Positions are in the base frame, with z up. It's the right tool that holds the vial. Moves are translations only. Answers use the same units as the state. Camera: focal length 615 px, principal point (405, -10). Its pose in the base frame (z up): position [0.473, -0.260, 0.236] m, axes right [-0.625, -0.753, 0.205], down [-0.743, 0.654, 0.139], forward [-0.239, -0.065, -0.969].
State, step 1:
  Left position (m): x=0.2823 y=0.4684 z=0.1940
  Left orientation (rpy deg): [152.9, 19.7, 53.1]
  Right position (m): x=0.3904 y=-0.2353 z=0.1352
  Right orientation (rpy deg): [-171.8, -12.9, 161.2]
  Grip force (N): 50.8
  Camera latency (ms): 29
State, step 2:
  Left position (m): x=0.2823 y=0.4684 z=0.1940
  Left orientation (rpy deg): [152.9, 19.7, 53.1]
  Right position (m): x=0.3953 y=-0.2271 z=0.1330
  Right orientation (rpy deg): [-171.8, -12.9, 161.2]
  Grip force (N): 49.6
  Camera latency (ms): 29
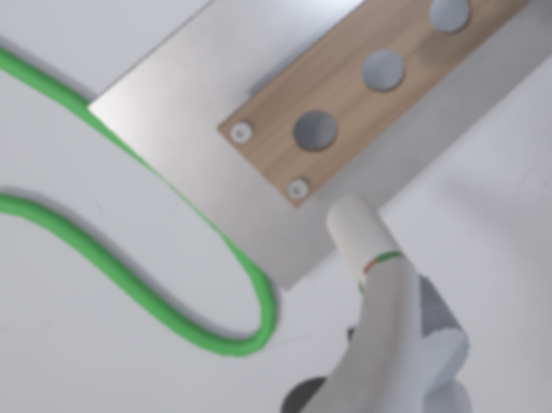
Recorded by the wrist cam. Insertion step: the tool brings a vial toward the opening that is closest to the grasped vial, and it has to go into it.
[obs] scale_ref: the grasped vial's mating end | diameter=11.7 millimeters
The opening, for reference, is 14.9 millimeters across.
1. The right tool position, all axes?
x=0.3953 y=-0.2271 z=0.1330

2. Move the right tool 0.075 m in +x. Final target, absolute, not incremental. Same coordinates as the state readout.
x=0.4703 y=-0.2271 z=0.1330
